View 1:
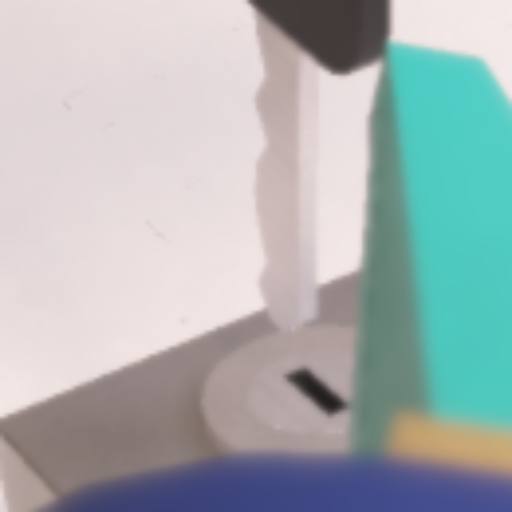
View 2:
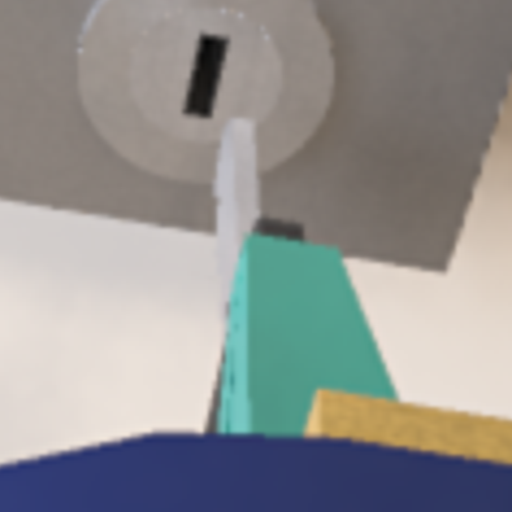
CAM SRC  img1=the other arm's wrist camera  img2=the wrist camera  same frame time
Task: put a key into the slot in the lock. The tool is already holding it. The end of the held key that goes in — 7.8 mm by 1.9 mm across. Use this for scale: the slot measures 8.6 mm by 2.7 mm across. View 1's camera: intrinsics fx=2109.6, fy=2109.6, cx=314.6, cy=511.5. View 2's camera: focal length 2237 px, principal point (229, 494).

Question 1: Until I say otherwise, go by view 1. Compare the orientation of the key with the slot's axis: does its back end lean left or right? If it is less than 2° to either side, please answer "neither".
right

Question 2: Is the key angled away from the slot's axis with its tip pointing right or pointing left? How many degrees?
left, 4°

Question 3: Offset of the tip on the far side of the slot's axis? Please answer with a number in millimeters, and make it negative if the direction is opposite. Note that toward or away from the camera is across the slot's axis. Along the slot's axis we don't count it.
-0.8

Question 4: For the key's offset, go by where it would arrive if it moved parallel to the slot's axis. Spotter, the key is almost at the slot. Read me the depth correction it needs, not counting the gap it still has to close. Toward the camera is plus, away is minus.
-0.8 mm

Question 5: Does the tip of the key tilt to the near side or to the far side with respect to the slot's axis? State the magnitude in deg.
far side, 6°

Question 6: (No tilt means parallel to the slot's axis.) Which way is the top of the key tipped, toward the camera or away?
toward
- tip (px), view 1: (285, 322)
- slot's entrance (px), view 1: (316, 391)
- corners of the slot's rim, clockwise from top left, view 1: (282, 376), (304, 366), (352, 407), (329, 417)
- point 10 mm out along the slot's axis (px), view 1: (310, 307)
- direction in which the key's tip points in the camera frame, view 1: [-0.01, 0.70, 0.72]
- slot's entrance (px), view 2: (205, 76)
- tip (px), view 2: (232, 143)
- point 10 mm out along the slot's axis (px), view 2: (204, 139)
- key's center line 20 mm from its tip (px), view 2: (237, 258)
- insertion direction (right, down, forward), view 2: [0.00, -0.68, 0.73]
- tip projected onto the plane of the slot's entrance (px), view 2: (232, 86)
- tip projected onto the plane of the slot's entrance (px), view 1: (292, 398)

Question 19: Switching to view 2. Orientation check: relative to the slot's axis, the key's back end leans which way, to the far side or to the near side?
near side
